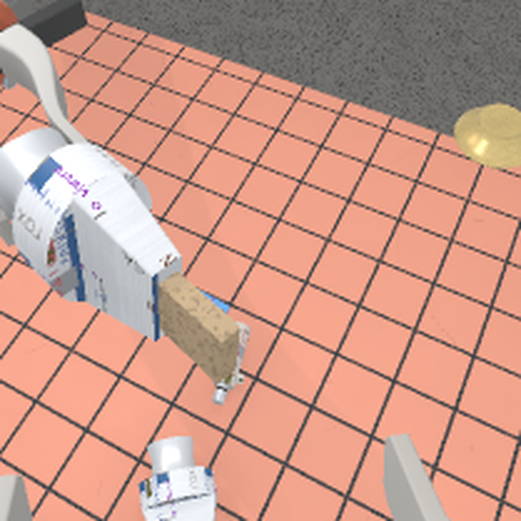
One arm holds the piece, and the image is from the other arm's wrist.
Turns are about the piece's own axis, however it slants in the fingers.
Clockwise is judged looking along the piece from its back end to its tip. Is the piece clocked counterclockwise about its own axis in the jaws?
yes

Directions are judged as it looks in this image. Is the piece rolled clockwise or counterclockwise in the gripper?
clockwise

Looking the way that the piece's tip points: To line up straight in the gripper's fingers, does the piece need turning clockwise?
yes

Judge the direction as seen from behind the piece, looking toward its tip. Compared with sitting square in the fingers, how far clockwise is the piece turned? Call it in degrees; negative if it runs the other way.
-11
